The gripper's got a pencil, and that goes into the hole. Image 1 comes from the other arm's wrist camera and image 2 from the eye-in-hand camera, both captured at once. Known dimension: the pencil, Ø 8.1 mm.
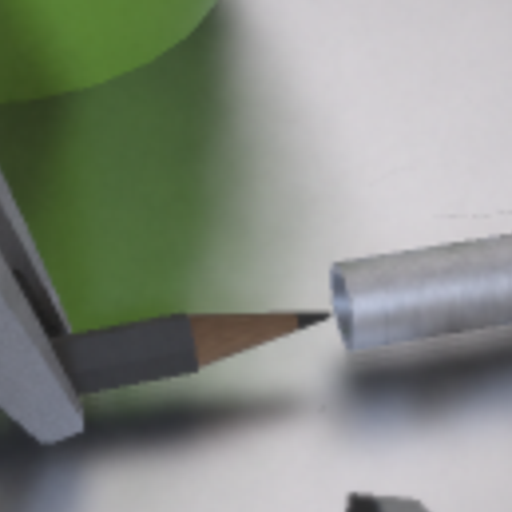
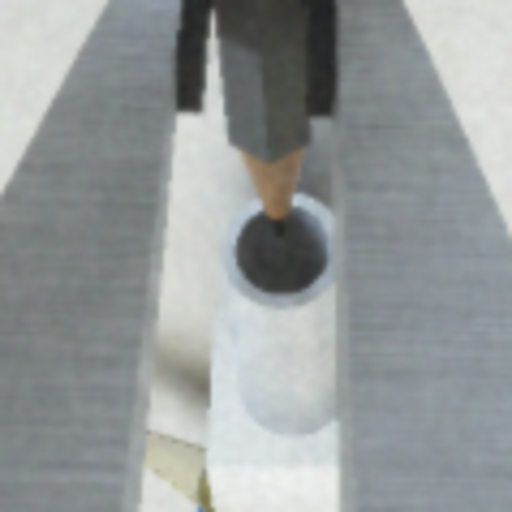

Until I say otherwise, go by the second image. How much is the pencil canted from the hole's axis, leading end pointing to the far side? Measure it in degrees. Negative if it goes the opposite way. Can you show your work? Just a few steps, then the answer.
If it were straight, the pencil would be seen about 28° from end-on
It's seen about 30° from end-on
Its back end leans 30 - 28 = 2° to the far side, so its leading end points to the near side
Answer: -2

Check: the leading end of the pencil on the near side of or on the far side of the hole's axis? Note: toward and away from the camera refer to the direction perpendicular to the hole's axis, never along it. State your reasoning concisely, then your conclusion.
The second image: leading end at (279, 233), hole at (282, 249)
The first image: leading end at (330, 314), hole at (342, 306)
Let g be the gap along the axis, d the offset away from the second image's camera, and s the offset to the right in the second image
s ≈ -0.2 mm
In the second image it looks 1.4 mm out along the axis: 0.46 g + 0.89 d = 1.4
In the first image it looks 1.5 mm out along the axis: 0.98 g + 0.13 d + 0.17 s = 1.5
Solving: g = 1.5 mm, d = 0.8 mm
Answer: Far side

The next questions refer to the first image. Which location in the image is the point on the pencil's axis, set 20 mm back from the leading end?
(174, 345)

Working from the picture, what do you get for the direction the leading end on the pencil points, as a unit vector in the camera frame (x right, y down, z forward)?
[0.98, -0.19, 0.02]

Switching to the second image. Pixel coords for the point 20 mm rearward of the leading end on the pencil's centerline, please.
(269, 107)

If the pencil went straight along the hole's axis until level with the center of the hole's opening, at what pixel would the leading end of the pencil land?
(280, 241)

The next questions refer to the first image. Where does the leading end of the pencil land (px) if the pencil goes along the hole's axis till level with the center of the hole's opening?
(342, 312)
